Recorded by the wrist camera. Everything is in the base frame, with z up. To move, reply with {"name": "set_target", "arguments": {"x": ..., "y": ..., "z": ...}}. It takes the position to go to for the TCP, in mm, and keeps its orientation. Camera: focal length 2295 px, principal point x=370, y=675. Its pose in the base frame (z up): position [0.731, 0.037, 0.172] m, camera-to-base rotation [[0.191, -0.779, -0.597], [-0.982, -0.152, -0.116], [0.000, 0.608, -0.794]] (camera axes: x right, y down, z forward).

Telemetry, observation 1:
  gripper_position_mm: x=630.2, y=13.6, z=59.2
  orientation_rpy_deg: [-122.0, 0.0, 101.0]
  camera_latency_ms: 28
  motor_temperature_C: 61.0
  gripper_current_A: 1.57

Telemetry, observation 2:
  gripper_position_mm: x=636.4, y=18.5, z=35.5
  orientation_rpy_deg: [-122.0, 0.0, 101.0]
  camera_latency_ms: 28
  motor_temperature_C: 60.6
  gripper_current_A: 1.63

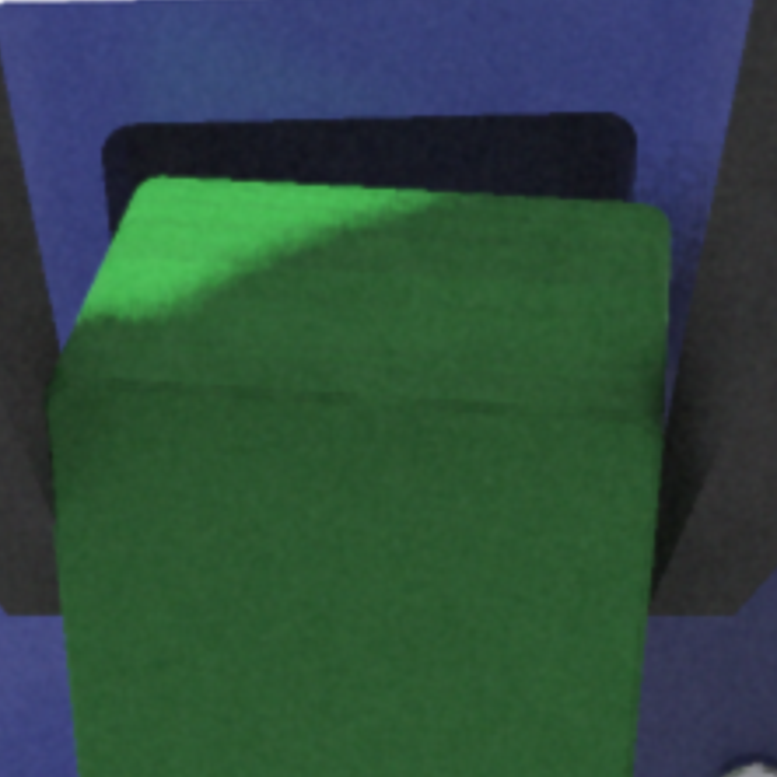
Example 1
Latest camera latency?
28 ms
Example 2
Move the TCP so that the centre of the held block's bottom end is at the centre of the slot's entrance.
{"name": "set_target", "arguments": {"x": 637.7, "y": 20.5, "z": 28.7}}
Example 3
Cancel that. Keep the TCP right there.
{"name": "set_target", "arguments": {"x": 636.4, "y": 18.5, "z": 35.5}}
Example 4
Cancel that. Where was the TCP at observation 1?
x=630.2, y=13.6, z=59.2
